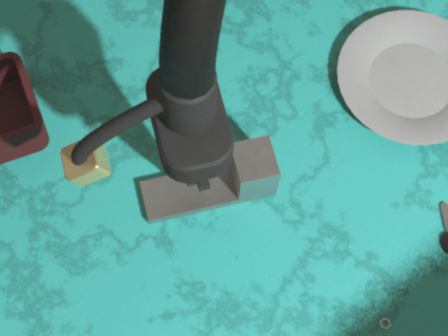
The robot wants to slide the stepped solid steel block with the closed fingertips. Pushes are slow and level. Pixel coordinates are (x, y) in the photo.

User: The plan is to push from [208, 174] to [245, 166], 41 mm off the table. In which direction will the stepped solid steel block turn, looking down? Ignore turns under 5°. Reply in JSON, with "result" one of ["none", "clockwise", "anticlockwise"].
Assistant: {"result": "none"}

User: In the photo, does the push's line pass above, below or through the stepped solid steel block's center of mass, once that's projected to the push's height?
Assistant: Through it

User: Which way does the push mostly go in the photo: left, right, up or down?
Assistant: right
